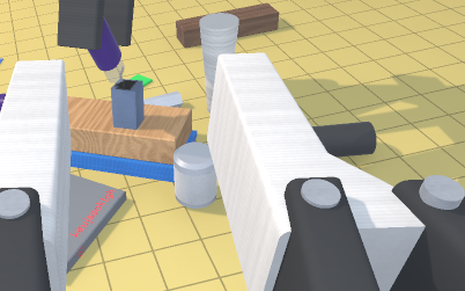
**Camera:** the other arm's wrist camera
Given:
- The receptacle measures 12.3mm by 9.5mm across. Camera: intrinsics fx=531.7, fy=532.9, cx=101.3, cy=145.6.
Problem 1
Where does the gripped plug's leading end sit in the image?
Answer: [117, 74]
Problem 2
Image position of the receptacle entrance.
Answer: [126, 84]
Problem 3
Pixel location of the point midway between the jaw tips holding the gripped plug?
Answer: [95, 45]
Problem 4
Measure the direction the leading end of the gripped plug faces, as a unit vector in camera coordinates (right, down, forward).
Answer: [0.33, 0.47, 0.82]
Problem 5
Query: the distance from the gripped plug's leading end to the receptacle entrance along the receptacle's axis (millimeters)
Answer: 6.0
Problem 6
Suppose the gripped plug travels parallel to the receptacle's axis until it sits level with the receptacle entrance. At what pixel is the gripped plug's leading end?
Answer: [118, 84]
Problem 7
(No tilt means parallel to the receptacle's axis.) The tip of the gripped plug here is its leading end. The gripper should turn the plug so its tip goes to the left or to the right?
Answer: So the tip goes to the left.
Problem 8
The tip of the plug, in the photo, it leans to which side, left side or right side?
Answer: right
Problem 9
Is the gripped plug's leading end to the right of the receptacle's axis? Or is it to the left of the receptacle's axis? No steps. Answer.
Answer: left
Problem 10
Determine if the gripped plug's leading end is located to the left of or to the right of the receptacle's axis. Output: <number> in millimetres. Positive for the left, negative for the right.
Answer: 5.2
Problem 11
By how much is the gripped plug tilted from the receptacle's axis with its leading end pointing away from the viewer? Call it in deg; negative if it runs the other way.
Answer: 30
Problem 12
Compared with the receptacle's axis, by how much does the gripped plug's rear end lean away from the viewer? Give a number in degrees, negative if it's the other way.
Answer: -30
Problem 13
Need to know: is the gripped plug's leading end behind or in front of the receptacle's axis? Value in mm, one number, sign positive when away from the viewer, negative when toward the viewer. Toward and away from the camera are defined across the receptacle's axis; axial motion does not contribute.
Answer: 1.5
